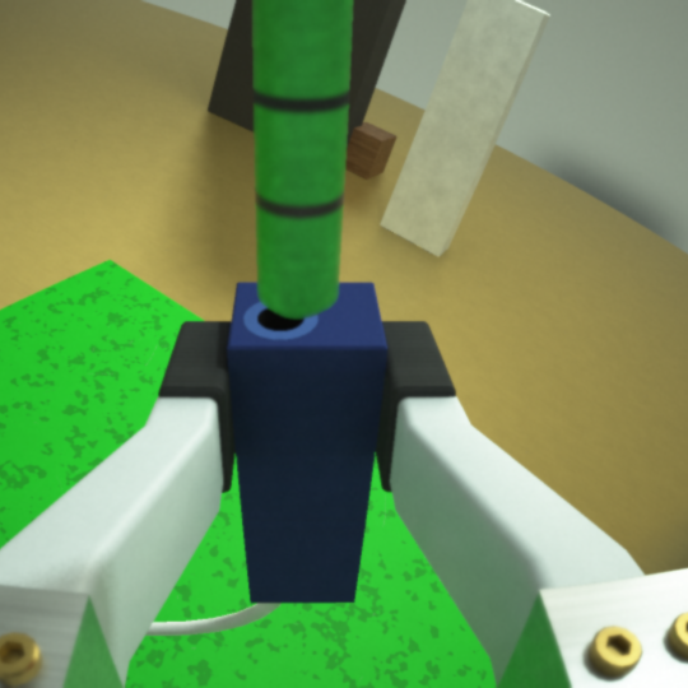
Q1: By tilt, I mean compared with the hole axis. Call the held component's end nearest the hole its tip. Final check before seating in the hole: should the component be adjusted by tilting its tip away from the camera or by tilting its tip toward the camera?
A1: It should be adjusted by tilting its tip 2° toward the camera.

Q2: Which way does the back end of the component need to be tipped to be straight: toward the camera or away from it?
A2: The back end needs to be tipped away from the camera.

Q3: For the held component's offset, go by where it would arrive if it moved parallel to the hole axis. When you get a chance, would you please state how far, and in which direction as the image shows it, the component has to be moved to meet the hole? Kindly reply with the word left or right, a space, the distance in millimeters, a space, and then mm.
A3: left 2 mm

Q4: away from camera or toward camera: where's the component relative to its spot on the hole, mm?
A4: toward camera, 35 mm

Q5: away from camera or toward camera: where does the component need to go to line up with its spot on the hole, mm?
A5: away from camera, 35 mm
